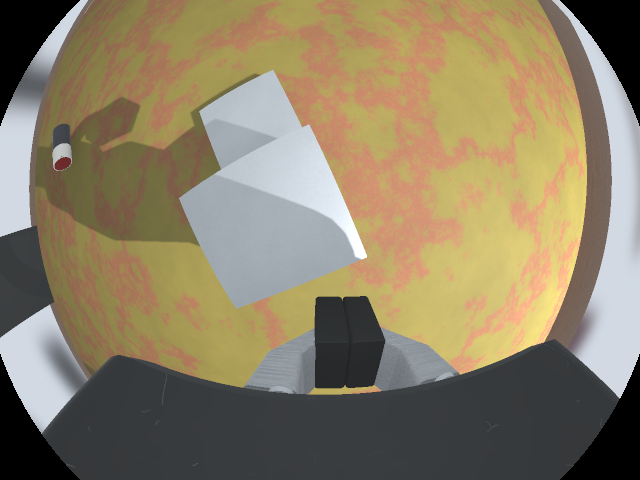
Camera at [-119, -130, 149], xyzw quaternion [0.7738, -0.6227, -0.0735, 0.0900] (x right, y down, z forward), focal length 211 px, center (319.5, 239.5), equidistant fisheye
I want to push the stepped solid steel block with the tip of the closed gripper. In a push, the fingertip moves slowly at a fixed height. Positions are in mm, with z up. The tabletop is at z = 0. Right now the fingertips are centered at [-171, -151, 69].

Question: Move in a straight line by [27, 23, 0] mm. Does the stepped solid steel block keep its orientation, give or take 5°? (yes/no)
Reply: yes
